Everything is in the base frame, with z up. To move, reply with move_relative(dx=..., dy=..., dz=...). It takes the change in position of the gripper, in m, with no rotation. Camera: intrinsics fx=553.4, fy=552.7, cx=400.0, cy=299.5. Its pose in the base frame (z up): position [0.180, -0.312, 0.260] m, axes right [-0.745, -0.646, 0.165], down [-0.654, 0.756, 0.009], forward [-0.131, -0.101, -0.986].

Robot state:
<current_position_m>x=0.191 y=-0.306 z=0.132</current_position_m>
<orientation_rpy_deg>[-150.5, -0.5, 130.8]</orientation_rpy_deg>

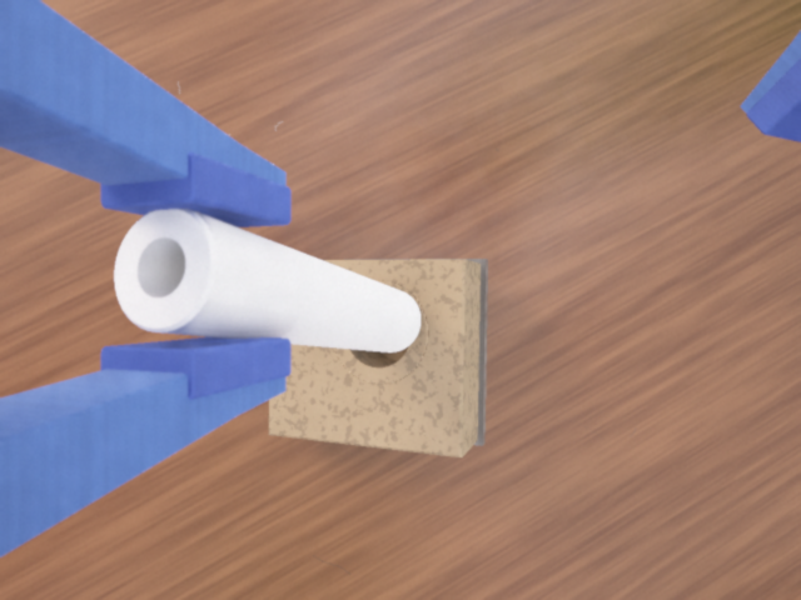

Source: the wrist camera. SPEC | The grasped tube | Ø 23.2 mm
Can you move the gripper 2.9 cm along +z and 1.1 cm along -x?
move_relative(dx=-0.011, dy=0.000, dz=0.029)
